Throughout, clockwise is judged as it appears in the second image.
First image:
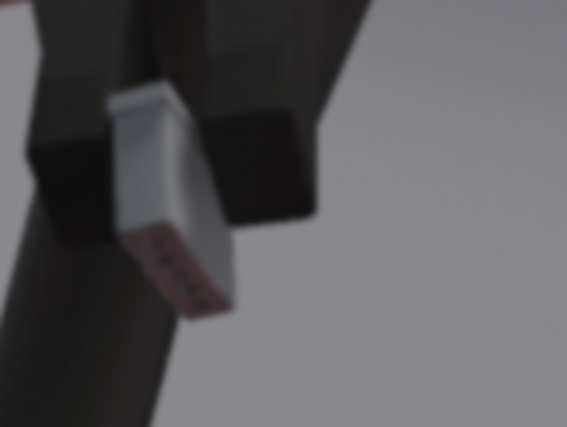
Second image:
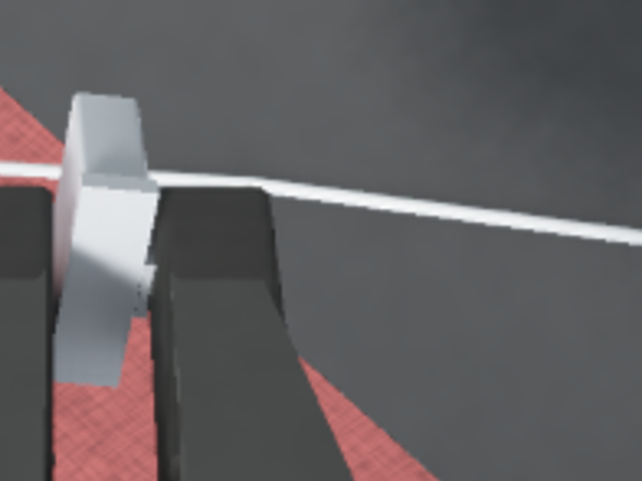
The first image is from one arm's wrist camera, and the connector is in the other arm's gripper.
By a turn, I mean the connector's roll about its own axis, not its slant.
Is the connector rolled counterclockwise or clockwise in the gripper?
Clockwise
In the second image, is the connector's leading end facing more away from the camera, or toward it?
Away
